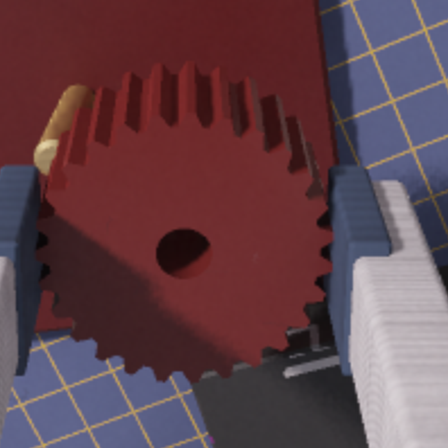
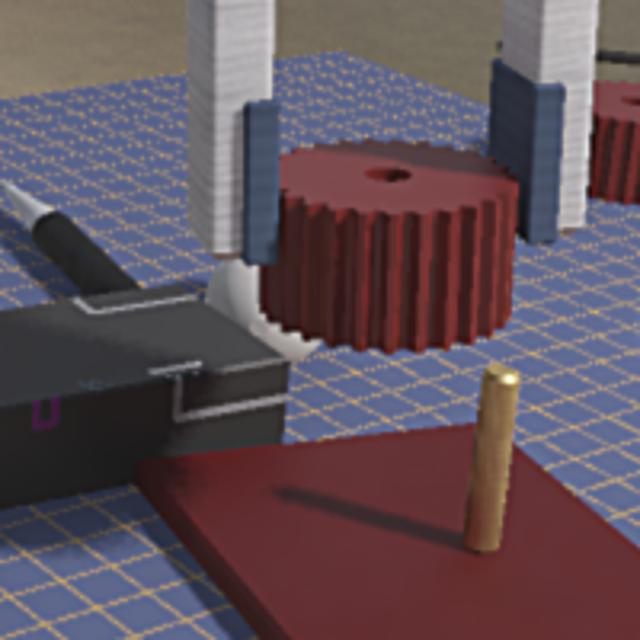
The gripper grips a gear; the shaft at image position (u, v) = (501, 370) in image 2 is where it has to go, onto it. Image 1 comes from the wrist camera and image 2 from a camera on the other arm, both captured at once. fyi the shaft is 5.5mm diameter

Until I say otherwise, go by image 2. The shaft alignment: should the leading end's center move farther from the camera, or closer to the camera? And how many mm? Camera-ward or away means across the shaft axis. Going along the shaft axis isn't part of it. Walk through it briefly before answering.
Image 2: leading end at x=383, y=307, shaft at x=501, y=370
Image 1: leading end at x=184, y=189, shaft at x=52, y=160
Let g be the gap along the axis, d the offset away from image 2's camera, and s the offset to the right in image 2
s ≈ -17.5 mm
In image 2 it looks 6.5 mm out along the axis: 0.92 g + 0.38 d + 0.01 s = 6.5
In image 1 it looks -3.4 mm out along the axis: 0.37 g + 0.93 d + 0.03 s = -3.4
Solving: g = 10.2 mm, d = -7.2 mm
Answer: 7.2 mm farther

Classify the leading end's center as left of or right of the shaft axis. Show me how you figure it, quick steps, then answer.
Leading end at x=383, y=307, shaft at x=501, y=370
Gap along the axis ≈ 10.1 mm
Pushed straight on, it lands at x=376, y=373
Its miss has a component of 124.1 px left
Scale that way ≈ 7.1 px/mm
Offset = 124.1 / 7.1 = 17.5 mm
Answer: Left
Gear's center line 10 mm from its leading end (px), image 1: x=184, y=220
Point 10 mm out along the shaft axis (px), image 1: x=41, y=185
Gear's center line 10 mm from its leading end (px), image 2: x=385, y=240
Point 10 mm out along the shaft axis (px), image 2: x=510, y=305
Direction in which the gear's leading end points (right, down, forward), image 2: [0.00, 0.96, 0.29]
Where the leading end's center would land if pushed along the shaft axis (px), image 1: x=188, y=163
